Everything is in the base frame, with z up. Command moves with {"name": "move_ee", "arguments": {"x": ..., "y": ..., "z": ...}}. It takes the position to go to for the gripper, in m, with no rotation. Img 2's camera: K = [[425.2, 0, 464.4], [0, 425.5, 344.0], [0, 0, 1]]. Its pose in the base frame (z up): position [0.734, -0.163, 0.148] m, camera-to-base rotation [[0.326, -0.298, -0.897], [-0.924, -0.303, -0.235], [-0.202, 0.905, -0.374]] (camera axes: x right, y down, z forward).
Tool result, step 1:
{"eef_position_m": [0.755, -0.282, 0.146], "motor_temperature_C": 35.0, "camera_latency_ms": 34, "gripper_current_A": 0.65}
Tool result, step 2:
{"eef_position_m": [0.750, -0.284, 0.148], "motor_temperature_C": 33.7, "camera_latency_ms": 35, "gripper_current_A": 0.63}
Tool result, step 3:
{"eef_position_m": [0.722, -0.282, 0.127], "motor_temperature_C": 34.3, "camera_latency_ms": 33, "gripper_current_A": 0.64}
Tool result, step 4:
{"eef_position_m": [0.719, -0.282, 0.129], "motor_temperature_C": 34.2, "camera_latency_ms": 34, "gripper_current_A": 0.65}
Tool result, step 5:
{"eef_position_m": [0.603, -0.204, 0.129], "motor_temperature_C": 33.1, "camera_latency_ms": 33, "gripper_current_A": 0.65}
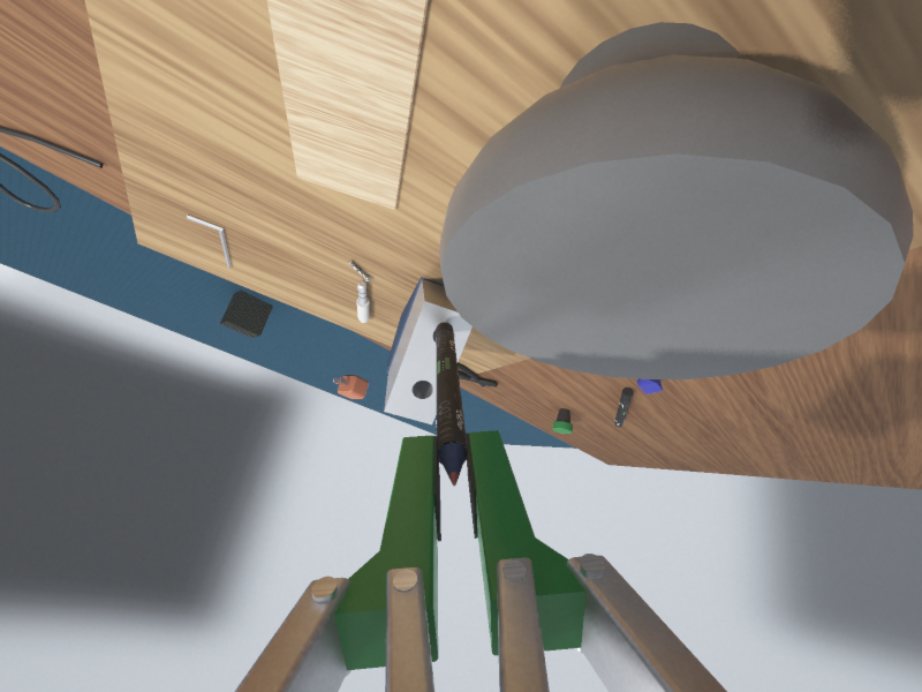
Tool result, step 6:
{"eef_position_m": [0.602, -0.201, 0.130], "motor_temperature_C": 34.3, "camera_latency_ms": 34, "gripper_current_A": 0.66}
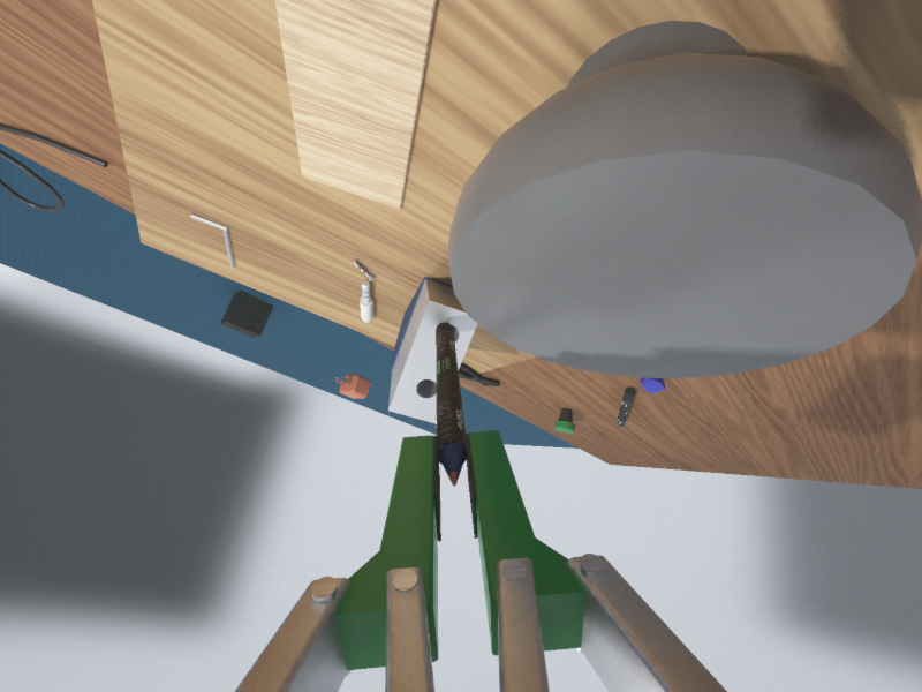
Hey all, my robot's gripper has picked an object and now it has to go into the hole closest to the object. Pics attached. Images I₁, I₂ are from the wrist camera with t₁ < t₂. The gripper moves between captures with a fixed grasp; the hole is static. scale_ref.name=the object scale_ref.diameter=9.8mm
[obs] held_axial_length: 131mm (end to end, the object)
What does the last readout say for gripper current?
0.66 A

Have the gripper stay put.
{"name": "move_ee", "arguments": {"x": 0.602, "y": -0.201, "z": 0.130}}

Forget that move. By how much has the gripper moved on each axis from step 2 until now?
[-0.148, 0.083, -0.018]
